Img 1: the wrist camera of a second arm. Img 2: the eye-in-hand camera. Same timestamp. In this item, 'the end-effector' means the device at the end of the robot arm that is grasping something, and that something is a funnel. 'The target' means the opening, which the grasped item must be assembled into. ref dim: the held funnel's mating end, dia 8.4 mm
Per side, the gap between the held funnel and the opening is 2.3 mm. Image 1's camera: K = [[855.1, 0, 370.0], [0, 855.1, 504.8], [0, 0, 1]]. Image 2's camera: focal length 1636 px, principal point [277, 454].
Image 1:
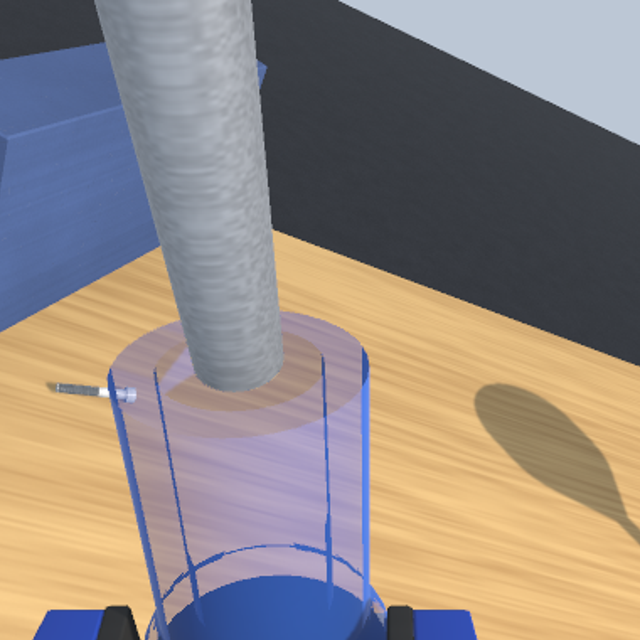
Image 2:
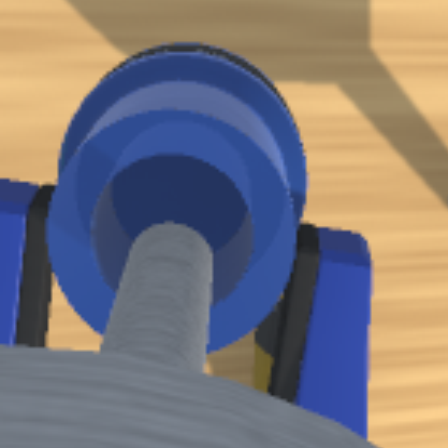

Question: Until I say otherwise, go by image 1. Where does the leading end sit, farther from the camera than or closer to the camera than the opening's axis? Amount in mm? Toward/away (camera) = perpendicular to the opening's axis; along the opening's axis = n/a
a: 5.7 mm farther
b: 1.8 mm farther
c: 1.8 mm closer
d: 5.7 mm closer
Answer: c

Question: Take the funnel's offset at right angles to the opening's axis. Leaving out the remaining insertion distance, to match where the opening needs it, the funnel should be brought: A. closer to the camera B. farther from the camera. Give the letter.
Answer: B

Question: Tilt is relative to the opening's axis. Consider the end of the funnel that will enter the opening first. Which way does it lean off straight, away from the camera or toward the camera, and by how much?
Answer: Away from the camera, 13°

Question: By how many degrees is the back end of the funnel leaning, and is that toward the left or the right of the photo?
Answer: 3°, toward the left.

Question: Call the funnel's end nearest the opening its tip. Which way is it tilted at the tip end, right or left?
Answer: right

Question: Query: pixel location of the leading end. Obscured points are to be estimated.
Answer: [238, 360]

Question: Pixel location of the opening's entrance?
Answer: [240, 366]

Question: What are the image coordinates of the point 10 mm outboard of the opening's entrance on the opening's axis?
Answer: [226, 238]

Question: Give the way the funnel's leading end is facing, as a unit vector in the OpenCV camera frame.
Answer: [0.01, 0.62, 0.78]

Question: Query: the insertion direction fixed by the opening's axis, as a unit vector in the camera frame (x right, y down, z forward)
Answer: [0.00, 0.78, 0.62]

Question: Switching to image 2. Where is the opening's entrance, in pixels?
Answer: [171, 236]

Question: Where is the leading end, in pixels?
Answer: [171, 262]

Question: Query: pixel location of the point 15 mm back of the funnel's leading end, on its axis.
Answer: [154, 348]

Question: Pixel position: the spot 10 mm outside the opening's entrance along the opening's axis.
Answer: [167, 260]

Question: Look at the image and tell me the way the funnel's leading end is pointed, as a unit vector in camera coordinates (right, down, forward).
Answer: [0.02, -0.50, 0.86]

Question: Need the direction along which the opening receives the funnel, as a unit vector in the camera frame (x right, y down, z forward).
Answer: [-0.03, -0.30, 0.95]

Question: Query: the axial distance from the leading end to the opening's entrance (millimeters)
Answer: 1.5

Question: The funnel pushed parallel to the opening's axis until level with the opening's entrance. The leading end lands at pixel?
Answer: [171, 259]

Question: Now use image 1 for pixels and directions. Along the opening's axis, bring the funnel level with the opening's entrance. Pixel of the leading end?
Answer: [240, 377]
